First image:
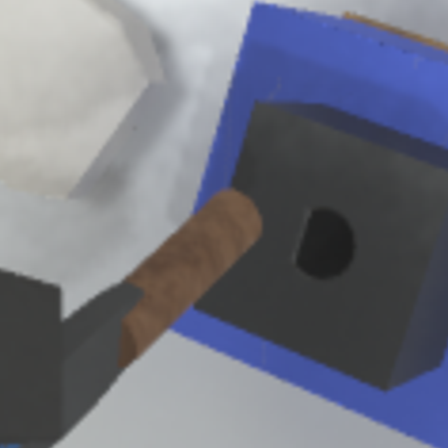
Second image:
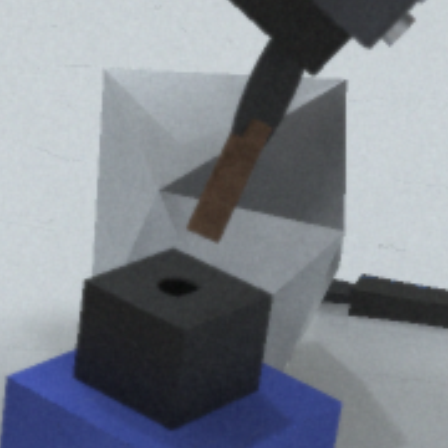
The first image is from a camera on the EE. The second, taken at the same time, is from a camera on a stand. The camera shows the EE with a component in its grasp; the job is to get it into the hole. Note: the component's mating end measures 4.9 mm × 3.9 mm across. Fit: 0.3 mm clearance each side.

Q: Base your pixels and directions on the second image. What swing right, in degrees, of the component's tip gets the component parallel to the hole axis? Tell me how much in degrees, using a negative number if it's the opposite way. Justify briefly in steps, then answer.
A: Tip at (202, 236)
20 mm back along its center line: (265, 100)
If it were straight, that would be at (221, 95)
The difference has a component of 45.0 px right
At about 7.64 px/mm, that's 45.0 / 7.64 = 5.9 mm
Its rear end leans asin(5.9 / 20) = 17° that way, so its tip points left
Final answer: 17

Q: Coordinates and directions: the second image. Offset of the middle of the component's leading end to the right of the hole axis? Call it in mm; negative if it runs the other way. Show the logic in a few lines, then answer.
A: Tip at (202, 236), hole at (179, 287)
Gap along the axis ≈ 9.5 mm
Pushed straight in, it lands at (193, 300)
Its miss has a component of 15.9 px right
Scale that way ≈ 7.4 px/mm
Offset = 15.9 / 7.4 = 2.1 mm
Final answer: 2.1

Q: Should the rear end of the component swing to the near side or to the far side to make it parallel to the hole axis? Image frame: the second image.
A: near side

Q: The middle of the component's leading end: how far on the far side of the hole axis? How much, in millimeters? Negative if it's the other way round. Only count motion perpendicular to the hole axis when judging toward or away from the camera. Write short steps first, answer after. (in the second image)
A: The second image: tip at (202, 236), hole at (179, 287)
The first image: tip at (234, 216), hole at (320, 244)
Let g be the gap along the axis, d the offset away from the second image's camera, and s the offset to the right in the second image
s ≈ 2.2 mm
In the second image it looks 7.1 mm out along the axis: 0.9 g + 0.43 d = 7.1
In the first image it looks -3.2 mm across the axis (down is positive): 0.99 d + 0.14 s = -3.2
Solving: g = 9.6 mm, d = -3.5 mm
Final answer: -3.5

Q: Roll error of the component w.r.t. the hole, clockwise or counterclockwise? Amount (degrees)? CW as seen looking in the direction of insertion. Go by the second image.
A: clockwise, 4°
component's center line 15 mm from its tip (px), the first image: (124, 322)
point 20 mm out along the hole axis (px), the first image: (212, 264)
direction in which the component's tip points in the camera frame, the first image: [0.59, -0.53, 0.61]
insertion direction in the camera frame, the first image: [0.52, -0.11, 0.85]
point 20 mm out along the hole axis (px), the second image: (197, 151)
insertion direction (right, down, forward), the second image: [-0.15, 0.91, 0.38]
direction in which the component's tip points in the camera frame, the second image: [-0.42, 0.91, -0.03]
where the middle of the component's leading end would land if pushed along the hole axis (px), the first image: (284, 210)
